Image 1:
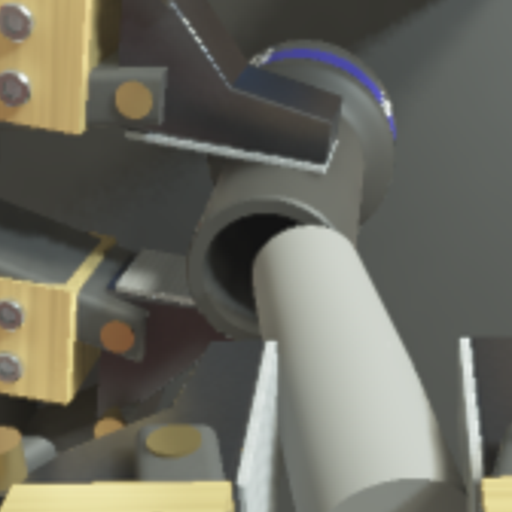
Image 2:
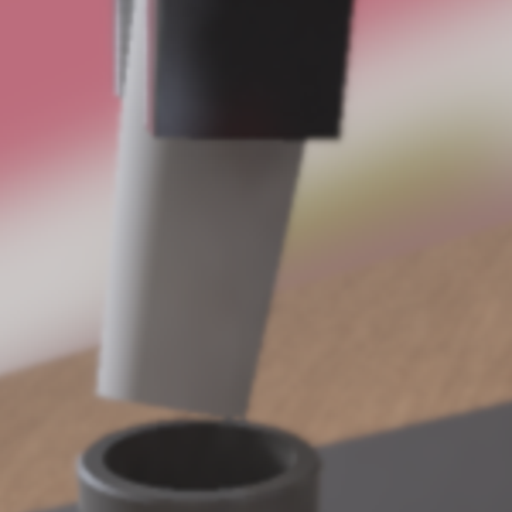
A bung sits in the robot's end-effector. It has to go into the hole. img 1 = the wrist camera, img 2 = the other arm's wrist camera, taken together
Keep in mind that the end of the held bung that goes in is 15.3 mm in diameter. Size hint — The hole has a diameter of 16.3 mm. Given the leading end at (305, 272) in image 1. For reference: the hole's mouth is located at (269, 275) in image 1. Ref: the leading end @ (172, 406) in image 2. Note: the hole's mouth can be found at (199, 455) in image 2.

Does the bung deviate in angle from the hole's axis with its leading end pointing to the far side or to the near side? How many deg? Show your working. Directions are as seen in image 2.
If it were straight, the bung would be seen about 72° from end-on
It's seen about 87° from end-on
Its rear end leans 87 - 72 = 15° to the far side, so its leading end points to the near side
Answer: 15° to the near side
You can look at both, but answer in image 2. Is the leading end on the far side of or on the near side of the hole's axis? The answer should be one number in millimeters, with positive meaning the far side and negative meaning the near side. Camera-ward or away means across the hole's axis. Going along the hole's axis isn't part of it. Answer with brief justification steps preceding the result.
Image 2: leading end at (172, 406), hole at (199, 455)
Image 1: leading end at (305, 272), hole at (269, 275)
Let g be the gap along the axis, d the offset away from image 2's camera, and s the offset to the right in image 2
s ≈ -2.2 mm
In image 2 it looks 4.2 mm out along the axis: 0.94 g + 0.34 d = 4.2
In image 1 it looks 4.1 mm across the axis (right is positive): 0.99 d + 0.17 s = 4.1
Solving: g = 2.8 mm, d = 4.5 mm
Answer: 4.5
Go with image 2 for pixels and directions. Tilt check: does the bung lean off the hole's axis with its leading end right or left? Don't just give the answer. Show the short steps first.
Leading end at (172, 406)
20 mm back along its center line: (209, 163)
If it were straight, that would be at (164, 159)
The difference has a component of 44.7 px right
At about 12.44 px/mm, that's 44.7 / 12.44 = 3.6 mm
Its rear end leans asin(3.6 / 20) = 10° that way, so its leading end points left
Answer: Left
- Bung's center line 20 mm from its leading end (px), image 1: (339, 375)
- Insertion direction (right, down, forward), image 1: [-0.01, -0.45, 0.89]
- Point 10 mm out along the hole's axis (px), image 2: (197, 337)
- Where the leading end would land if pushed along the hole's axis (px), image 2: (173, 437)
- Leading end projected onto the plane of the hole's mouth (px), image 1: (307, 263)
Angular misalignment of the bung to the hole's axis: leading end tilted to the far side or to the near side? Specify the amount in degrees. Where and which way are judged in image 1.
9° to the near side
